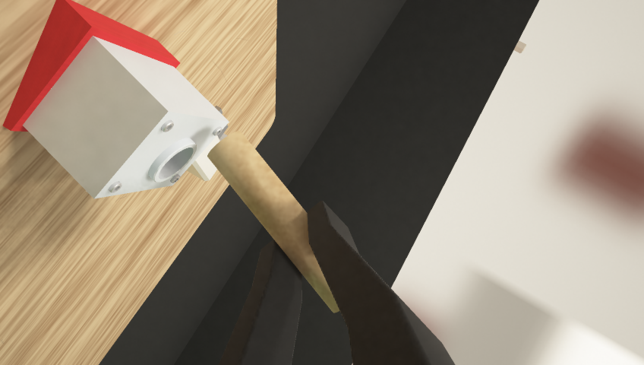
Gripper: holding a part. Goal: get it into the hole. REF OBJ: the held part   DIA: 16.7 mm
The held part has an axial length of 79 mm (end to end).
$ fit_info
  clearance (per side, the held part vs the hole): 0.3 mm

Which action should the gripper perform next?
Tilt the part's rear end 6° up in the image and 3° towards the camera, pivoting on its leading end. Shift the part 18.7 mm down in the image and 1.0 mm towards the camera. Then push it straight in.
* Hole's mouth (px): (176,163)
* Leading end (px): (224,144)
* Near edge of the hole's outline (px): (170,159)
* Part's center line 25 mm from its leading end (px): (263,192)
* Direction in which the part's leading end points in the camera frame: [-0.63, -0.77, 0.03]
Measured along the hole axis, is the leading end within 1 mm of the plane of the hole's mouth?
No
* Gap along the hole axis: 7.3 mm
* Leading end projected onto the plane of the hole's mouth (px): (211,131)
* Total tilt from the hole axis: 7°
